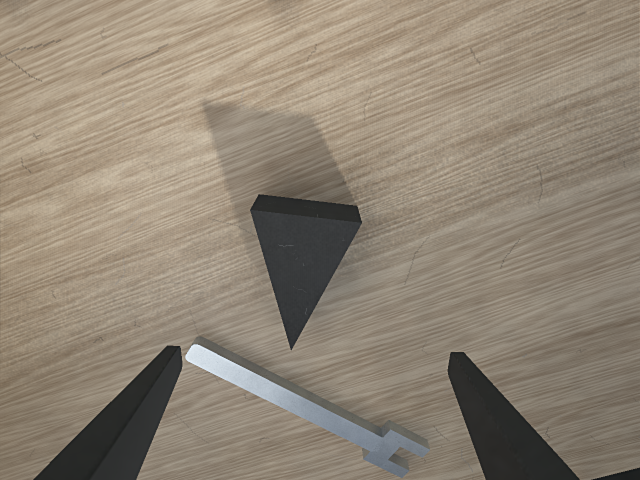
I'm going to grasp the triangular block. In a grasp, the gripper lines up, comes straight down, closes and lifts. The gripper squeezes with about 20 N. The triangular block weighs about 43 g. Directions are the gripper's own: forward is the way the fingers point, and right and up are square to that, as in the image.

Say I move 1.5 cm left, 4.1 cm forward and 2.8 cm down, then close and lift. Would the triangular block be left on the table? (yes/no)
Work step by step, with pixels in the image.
Open fingertips: [184, 349] and [386, 354]
Their height above the table: 3.3 cm
Way in: clear.
Between the pads: nothing. They close 0.7 cm short of it.
Answer: yes

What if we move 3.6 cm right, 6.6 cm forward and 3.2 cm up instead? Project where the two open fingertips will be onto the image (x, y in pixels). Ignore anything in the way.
[291, 218] and [491, 223]

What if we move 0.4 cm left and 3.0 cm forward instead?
[193, 312] and [418, 317]

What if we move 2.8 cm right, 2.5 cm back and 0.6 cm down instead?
[247, 423] and [557, 429]

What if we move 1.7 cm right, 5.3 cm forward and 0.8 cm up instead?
[249, 273] and [453, 277]

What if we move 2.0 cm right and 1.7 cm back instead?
[225, 389] and [524, 395]

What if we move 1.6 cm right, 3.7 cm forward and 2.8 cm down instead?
[245, 356] and [451, 361]
